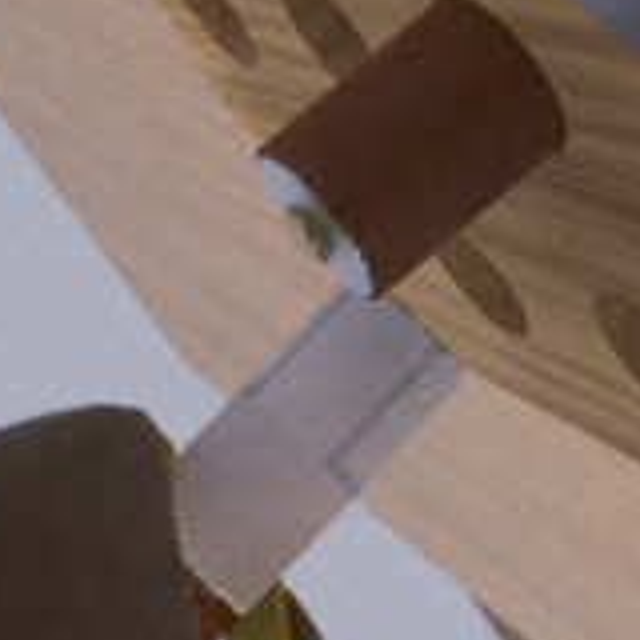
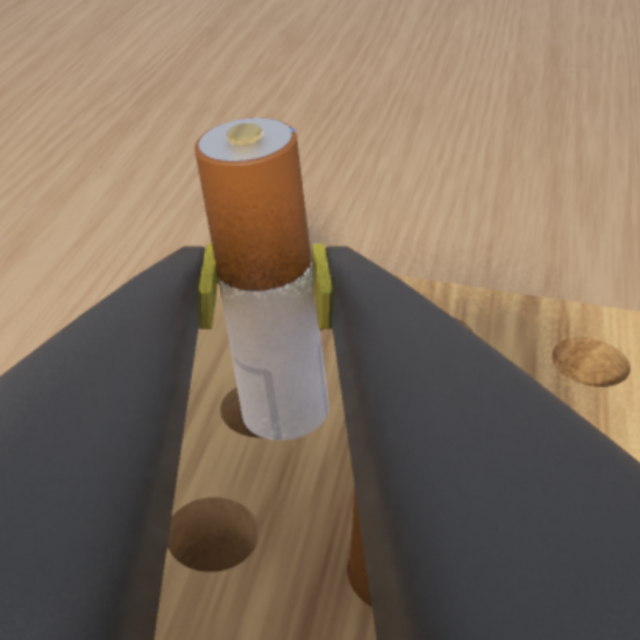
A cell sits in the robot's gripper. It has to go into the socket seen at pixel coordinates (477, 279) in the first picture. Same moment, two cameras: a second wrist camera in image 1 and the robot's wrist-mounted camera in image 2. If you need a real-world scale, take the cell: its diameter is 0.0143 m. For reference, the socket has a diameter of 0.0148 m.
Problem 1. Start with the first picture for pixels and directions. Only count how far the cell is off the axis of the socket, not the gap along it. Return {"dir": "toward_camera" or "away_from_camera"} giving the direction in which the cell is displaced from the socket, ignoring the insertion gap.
{"dir": "toward_camera"}
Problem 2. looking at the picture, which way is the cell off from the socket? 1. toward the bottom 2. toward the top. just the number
2
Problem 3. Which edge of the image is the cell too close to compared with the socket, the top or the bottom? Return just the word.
top
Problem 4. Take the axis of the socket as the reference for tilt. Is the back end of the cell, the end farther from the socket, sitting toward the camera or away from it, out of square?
Away from it
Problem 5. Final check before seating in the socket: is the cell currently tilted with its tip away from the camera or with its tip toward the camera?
It is tilted with its tip 3.3° toward the camera.
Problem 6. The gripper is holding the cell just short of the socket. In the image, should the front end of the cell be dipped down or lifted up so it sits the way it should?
down
